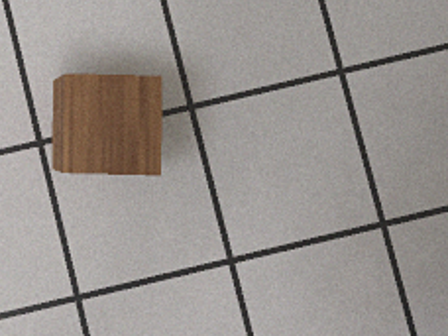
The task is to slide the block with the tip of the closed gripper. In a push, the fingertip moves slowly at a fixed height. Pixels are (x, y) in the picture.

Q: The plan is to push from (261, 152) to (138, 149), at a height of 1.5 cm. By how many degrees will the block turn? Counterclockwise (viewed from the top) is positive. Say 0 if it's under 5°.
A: -30
